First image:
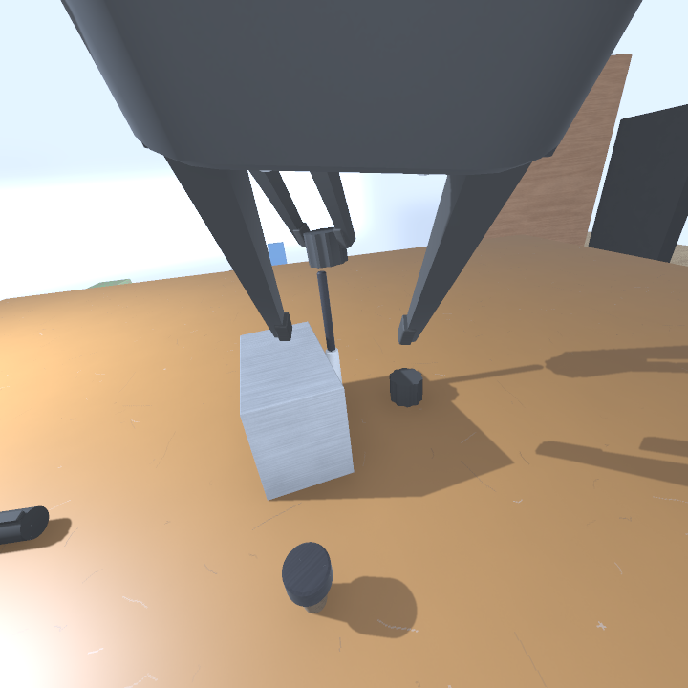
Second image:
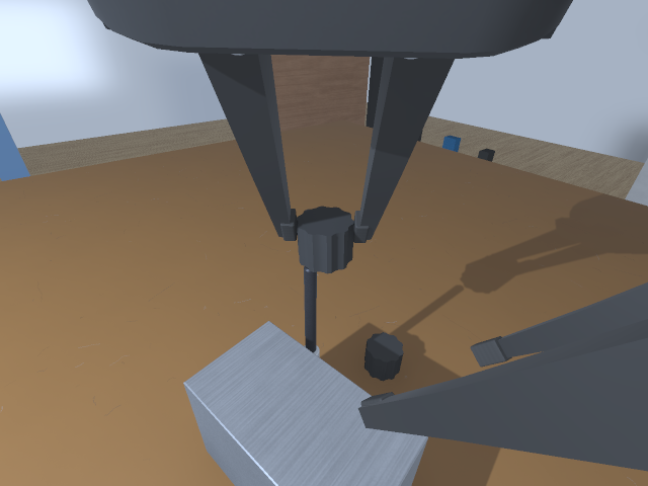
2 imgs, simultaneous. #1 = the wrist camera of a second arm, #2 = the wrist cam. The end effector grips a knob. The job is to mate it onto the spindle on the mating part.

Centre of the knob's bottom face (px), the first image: (328, 262)
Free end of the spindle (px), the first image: (321, 271)
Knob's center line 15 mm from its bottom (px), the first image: (325, 241)
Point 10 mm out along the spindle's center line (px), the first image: (319, 258)
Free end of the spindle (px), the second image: (310, 266)
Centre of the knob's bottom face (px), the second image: (325, 256)
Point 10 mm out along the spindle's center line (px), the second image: (310, 251)
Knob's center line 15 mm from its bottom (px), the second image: (325, 232)
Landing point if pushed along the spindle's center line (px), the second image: (325, 267)
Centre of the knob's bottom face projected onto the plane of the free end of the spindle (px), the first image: (329, 272)
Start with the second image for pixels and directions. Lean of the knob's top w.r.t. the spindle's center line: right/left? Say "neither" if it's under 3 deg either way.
neither
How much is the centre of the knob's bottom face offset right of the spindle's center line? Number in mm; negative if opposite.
7.9
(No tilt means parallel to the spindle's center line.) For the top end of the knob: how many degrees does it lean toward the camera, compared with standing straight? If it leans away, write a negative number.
+2.1°
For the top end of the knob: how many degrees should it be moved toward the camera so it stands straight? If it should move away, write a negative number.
-2.1°
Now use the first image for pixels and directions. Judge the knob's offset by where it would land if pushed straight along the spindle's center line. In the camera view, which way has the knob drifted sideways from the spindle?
To the right
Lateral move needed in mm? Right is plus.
-6.1 mm
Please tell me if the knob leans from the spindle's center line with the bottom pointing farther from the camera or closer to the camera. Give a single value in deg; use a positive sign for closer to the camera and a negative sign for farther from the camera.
-0.6
